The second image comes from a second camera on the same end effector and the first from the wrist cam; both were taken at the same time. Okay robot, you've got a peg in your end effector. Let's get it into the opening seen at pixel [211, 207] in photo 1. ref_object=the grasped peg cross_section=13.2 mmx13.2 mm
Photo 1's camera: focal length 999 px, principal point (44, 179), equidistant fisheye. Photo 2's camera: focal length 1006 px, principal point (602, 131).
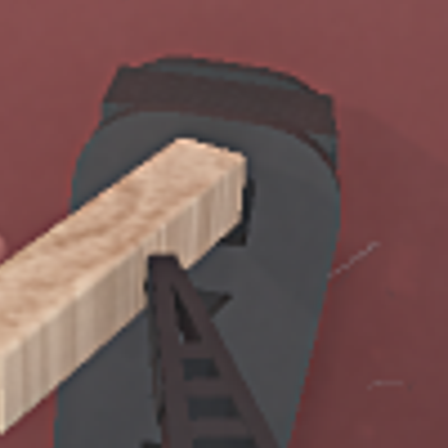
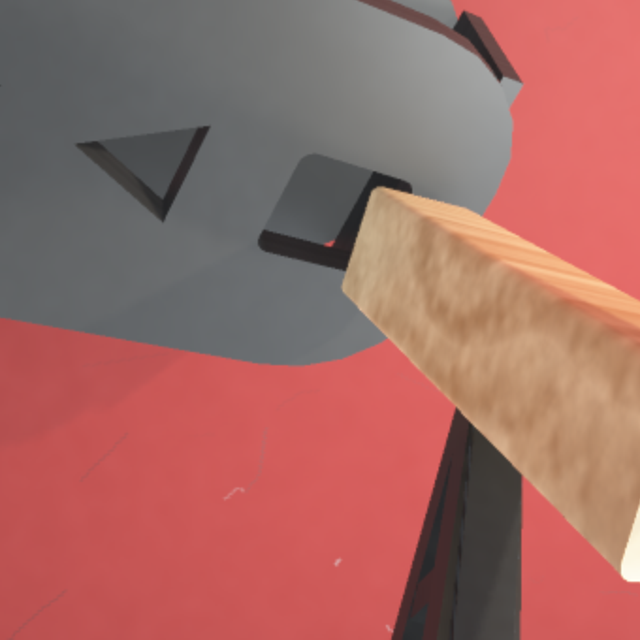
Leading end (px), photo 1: (208, 180)
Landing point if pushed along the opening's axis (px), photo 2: (400, 225)
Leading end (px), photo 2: (408, 251)
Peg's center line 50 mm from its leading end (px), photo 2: (618, 404)
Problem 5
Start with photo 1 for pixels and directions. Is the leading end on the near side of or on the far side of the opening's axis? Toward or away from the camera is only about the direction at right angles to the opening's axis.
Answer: Near side
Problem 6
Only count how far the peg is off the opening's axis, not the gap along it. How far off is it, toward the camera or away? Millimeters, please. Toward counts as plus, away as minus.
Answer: +8 mm
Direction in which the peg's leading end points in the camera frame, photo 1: [0.60, -0.39, 0.70]
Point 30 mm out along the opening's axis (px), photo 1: (193, 297)
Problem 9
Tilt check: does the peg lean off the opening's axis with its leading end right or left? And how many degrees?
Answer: Right, 23 degrees
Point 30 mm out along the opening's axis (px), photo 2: (382, 393)
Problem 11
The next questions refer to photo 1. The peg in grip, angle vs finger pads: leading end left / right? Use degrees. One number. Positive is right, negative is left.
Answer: 37
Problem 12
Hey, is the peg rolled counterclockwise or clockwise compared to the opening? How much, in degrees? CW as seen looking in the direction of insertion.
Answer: Counterclockwise, 3 degrees
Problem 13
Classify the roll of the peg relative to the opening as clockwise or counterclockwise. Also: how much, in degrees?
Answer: Counterclockwise, 3 degrees
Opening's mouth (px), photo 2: (336, 216)
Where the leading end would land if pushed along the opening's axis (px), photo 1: (211, 167)
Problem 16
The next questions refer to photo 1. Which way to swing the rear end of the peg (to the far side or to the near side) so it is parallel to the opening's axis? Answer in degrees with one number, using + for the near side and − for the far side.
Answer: 5
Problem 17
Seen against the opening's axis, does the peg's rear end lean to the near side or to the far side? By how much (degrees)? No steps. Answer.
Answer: Far side, 5 degrees
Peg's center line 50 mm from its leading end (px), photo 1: (32, 322)
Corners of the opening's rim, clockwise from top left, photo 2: (305, 149), (417, 184), (364, 275), (252, 248)
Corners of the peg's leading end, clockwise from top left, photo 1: (177, 136), (245, 156), (239, 224), (174, 202)
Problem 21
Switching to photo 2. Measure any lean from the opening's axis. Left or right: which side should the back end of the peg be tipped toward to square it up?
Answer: Left
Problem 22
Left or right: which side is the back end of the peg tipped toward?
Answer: Right
